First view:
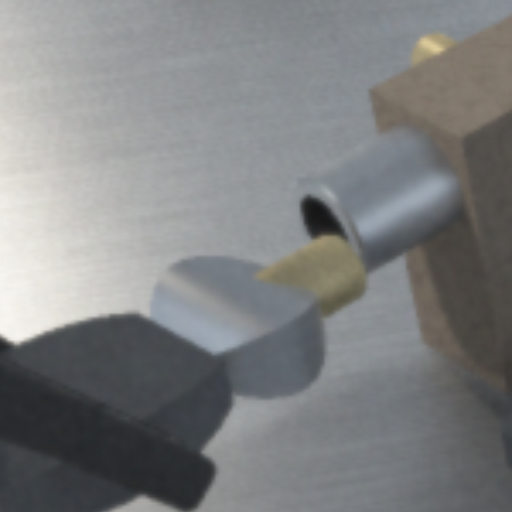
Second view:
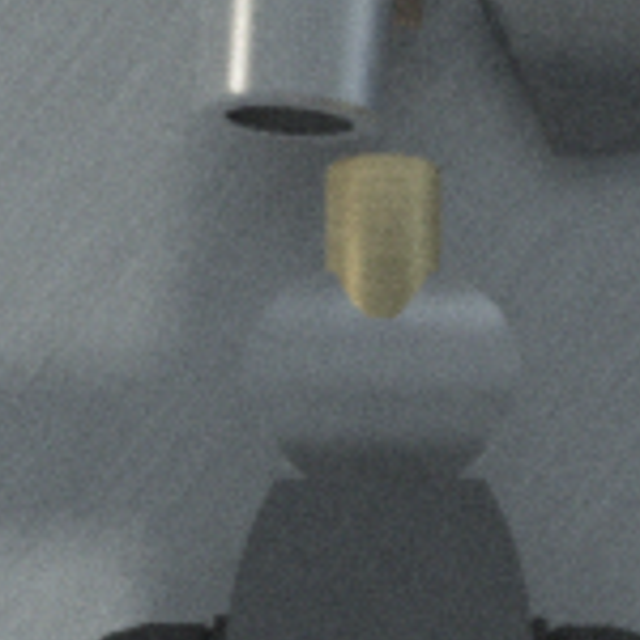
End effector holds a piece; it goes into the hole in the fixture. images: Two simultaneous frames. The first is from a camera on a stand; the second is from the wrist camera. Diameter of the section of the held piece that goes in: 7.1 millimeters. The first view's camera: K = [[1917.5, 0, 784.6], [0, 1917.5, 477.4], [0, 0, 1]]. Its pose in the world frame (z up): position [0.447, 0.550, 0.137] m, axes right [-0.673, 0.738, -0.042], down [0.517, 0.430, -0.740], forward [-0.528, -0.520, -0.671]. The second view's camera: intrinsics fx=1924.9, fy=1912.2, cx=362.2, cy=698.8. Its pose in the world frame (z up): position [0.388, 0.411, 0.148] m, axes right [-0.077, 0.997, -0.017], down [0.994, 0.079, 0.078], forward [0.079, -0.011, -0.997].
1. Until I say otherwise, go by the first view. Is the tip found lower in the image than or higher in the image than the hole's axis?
lower
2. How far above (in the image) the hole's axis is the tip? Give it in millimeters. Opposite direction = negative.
-4
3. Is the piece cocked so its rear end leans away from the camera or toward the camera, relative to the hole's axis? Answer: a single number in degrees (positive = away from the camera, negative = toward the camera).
-5
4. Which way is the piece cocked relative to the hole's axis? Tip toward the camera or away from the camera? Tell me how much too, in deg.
away, 5 degrees
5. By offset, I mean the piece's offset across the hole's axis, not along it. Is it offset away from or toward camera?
Toward
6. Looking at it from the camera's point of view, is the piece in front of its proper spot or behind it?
front
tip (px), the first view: (344, 265)
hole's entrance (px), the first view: (325, 231)
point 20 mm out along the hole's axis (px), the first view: (160, 324)
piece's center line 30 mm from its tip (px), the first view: (92, 410)
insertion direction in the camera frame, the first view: [0.67, -0.52, 0.53]
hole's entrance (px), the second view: (289, 121)
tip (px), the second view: (384, 168)
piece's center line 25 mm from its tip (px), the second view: (380, 568)
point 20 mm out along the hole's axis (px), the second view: (265, 443)
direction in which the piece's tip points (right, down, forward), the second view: [0.01, -1.00, -0.02]
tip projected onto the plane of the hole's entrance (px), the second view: (387, 129)
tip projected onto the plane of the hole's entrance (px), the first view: (363, 254)
